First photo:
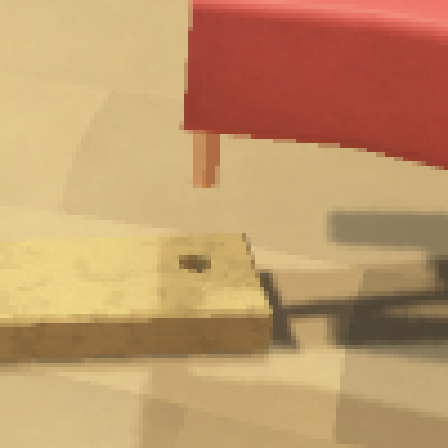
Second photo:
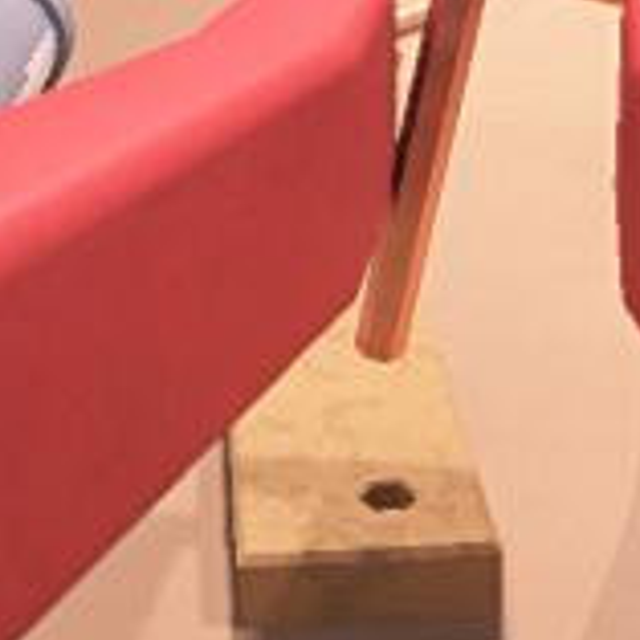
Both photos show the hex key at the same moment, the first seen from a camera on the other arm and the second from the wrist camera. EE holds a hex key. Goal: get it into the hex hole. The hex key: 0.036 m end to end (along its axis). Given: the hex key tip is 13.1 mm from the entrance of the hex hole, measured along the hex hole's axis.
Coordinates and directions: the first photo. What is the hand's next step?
Swing the hex key's top 3° right and 11° to the near side, pivoting on its lower end. Twist it 12° counterclockwise, as seen from its top. Shift the hex key 0.7 mm to the far side. Then push it straight in.

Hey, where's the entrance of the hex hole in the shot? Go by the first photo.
[196, 262]

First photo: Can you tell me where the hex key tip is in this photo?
[204, 183]

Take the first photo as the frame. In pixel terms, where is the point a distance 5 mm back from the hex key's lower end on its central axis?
[206, 148]

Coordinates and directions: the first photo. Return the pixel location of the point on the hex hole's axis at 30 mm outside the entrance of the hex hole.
[215, 68]

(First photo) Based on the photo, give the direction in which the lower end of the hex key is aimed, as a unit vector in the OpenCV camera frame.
[0.01, 0.88, 0.47]

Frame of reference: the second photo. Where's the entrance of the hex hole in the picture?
[388, 494]

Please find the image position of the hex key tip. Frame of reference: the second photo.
[378, 353]

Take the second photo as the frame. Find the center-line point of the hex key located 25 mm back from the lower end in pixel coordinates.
[445, 54]

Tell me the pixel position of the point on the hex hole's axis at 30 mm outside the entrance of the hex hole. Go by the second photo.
[385, 152]

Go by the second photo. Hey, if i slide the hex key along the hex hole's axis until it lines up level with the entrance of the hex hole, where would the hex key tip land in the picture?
[380, 494]

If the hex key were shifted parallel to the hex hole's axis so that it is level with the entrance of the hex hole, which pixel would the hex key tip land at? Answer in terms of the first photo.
[196, 264]
